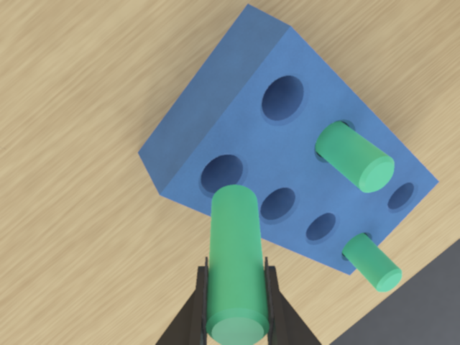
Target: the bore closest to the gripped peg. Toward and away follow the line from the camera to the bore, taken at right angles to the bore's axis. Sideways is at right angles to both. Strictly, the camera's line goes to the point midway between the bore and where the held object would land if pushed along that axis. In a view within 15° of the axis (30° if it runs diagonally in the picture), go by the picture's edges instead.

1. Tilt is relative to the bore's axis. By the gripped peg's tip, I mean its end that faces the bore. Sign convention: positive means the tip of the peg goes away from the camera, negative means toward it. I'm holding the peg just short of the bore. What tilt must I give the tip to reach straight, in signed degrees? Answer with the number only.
-13

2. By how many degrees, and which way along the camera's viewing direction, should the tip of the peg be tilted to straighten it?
13° toward the camera

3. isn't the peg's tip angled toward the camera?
no

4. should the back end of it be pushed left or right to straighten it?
right

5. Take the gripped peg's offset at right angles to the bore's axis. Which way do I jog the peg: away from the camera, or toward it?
toward

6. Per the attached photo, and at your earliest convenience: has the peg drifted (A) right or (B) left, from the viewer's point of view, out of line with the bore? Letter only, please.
B

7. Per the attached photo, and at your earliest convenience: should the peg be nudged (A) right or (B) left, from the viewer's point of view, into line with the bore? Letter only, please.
A
